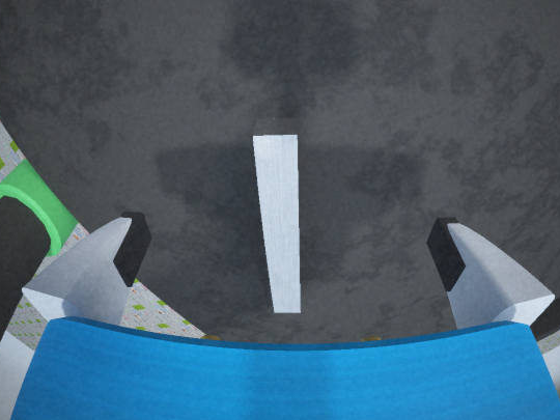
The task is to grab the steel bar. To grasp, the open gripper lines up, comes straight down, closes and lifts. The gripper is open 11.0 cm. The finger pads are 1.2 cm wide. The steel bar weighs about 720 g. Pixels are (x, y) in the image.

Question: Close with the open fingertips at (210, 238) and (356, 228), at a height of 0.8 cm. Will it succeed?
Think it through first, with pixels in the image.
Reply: Way in: clear.
The fingers overlap it by 1.4 cm from their tips.
Width at the pads: 2.4 cm
Once gripped, the pads press on it about 5° from head-on.
Weight: about 720 g
Center of mass: (282, 237), 0.1 cm horizontally from the middle of where it's gripped
The pads can hold that.
Answer: Yes
